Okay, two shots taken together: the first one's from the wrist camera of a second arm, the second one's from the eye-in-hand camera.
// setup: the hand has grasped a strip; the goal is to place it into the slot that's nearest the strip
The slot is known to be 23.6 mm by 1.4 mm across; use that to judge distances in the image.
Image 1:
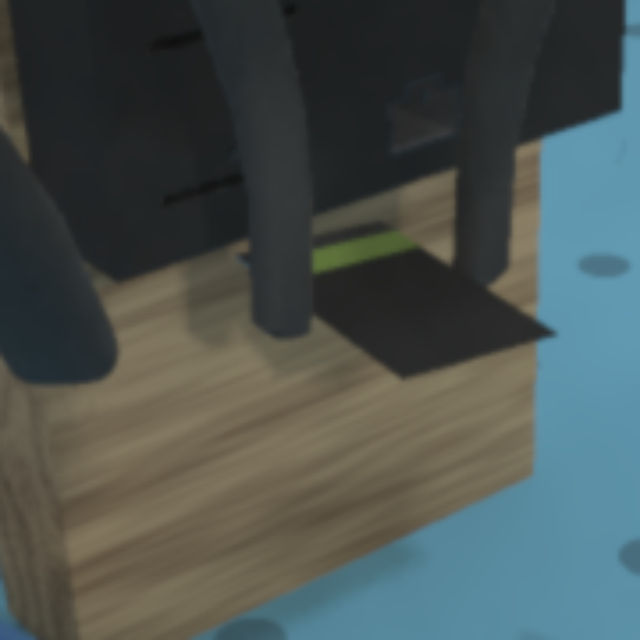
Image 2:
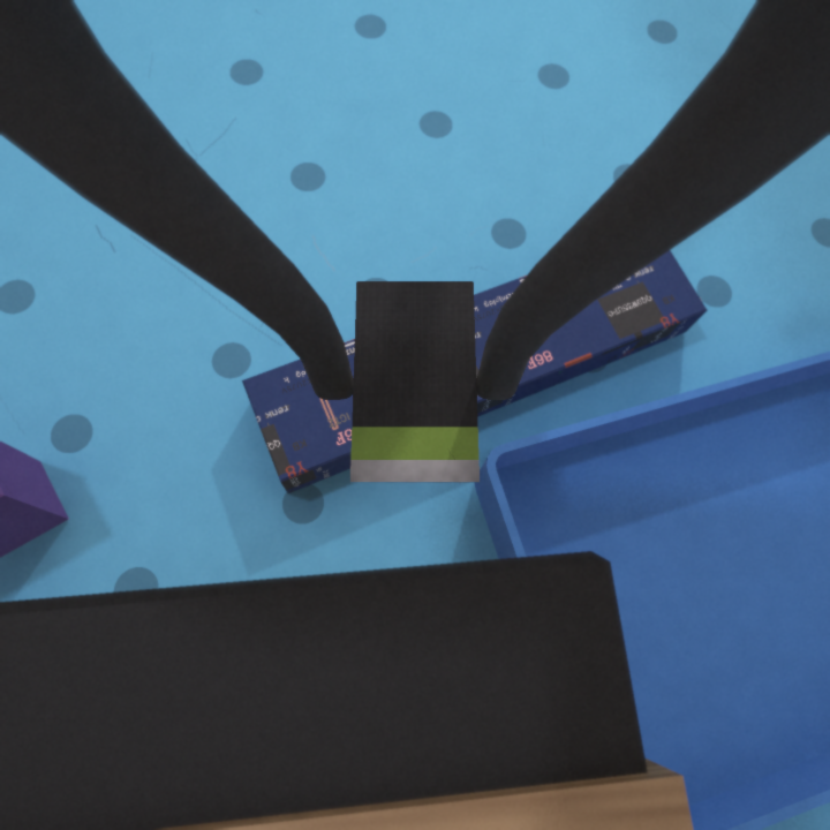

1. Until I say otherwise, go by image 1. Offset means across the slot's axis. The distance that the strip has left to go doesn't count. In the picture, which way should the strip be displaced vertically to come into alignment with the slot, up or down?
Up
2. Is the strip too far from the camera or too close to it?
Too far from the camera, by 1.6 mm.
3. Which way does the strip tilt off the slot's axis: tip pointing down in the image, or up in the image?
up
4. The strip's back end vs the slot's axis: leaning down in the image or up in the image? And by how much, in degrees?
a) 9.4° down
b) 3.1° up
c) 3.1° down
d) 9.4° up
c
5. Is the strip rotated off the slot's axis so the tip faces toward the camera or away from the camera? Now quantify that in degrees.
away, 4.0°
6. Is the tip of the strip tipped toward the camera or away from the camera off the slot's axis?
away
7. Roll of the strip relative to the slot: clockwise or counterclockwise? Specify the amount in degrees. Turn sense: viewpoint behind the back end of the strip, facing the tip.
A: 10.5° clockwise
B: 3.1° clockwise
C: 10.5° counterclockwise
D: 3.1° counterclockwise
B
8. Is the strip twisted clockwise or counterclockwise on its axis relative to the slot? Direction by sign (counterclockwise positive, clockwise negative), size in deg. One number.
-3.1
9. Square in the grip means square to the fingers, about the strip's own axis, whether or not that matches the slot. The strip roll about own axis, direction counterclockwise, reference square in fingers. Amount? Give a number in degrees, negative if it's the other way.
0.0
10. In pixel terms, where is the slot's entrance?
[235, 180]
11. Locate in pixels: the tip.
[309, 238]
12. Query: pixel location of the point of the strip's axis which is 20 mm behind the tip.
[391, 294]
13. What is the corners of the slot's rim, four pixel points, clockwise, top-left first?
[162, 198], [303, 153], [303, 162], [163, 207]
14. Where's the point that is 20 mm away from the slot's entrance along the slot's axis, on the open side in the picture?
[320, 226]
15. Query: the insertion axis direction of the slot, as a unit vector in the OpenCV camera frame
[-0.63, -0.40, 0.66]
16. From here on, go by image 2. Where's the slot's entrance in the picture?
[424, 583]
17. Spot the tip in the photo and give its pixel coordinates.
[414, 482]
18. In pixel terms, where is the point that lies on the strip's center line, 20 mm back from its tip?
[414, 375]
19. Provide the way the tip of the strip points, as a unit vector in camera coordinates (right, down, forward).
[0.00, 0.95, -0.31]
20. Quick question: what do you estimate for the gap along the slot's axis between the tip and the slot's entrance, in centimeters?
1.74 cm
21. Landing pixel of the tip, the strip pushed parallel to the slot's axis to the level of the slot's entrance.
[424, 584]
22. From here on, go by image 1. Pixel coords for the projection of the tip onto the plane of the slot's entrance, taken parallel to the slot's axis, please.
[235, 197]
